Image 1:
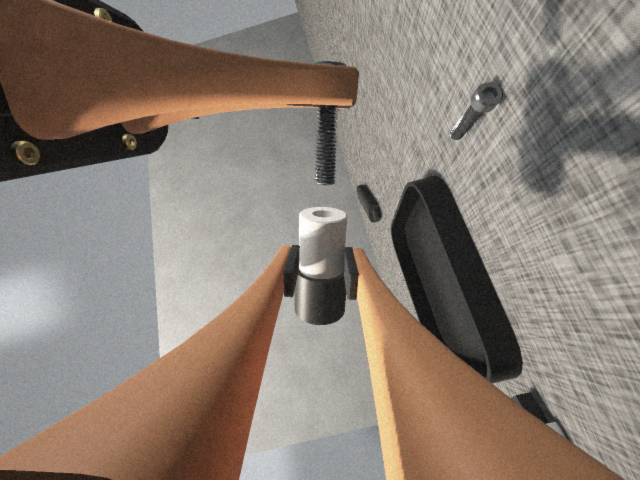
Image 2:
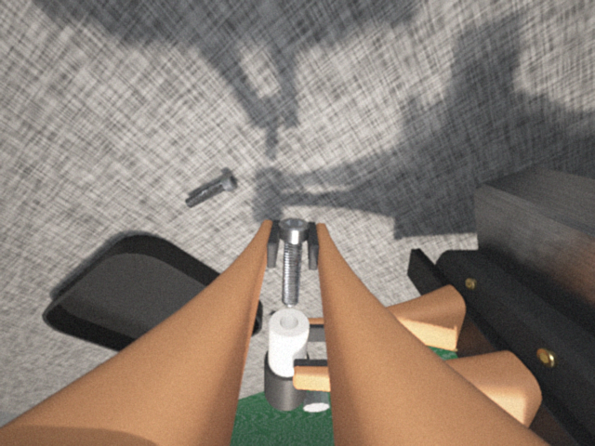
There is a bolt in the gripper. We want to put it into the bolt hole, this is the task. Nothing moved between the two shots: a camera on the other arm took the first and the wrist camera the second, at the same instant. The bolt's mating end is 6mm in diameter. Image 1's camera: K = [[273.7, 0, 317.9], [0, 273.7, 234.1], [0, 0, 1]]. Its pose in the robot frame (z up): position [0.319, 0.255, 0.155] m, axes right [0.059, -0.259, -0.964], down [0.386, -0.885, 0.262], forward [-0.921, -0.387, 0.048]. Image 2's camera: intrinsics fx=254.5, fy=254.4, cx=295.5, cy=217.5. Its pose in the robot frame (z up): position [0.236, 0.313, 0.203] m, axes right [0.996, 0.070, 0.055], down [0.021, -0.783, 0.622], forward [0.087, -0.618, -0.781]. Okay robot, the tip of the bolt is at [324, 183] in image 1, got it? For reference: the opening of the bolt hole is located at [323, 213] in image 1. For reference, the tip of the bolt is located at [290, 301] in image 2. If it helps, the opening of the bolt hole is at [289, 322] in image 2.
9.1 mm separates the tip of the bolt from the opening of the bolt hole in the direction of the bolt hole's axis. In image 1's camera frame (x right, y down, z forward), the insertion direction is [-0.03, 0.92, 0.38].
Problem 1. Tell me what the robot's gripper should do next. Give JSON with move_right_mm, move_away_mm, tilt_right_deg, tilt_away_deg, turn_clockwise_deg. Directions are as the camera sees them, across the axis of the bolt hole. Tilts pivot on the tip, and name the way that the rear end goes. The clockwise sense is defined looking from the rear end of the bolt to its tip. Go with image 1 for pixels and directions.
{"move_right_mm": -0.1, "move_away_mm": 0.0, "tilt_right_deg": 0, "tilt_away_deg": 0, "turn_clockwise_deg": 0}
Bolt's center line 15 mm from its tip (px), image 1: [327, 126]
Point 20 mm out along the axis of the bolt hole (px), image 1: [326, 142]
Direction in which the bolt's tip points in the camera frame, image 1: [-0.03, 0.92, 0.38]
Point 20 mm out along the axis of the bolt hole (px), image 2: [291, 274]
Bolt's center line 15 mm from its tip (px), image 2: [292, 263]
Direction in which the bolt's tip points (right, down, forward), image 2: [-0.05, 0.93, 0.37]
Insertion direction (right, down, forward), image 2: [-0.05, 0.93, 0.37]
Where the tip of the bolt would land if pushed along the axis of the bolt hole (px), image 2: [289, 321]
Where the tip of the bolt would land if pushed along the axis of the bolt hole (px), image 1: [323, 213]
